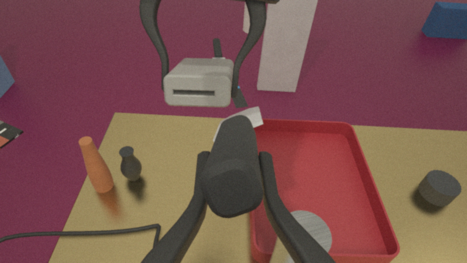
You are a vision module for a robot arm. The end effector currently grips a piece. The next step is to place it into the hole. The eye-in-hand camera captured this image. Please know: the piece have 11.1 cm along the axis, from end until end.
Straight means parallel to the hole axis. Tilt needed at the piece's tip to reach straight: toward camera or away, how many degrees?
Toward, 9.0°
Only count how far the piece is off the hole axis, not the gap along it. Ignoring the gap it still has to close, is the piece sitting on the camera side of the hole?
No
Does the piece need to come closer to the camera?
Yes.
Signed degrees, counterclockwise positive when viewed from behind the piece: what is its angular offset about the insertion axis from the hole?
+23.7
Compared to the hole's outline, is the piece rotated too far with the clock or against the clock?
against
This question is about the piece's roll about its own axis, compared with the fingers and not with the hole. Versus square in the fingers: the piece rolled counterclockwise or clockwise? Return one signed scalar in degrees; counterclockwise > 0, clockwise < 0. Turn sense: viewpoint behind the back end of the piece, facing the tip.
22.9
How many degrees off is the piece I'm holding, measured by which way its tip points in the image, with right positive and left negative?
3.1°
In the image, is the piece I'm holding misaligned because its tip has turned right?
Yes
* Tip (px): (239, 112)
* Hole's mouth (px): (193, 93)
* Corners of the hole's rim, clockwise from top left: (172, 90), (214, 91), (214, 96), (173, 94)
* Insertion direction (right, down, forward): [0.03, -0.39, 0.92]
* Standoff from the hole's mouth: 5.3 mm
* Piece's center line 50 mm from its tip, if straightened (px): (238, 150)
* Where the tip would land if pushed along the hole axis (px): (240, 109)
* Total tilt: 9.5°
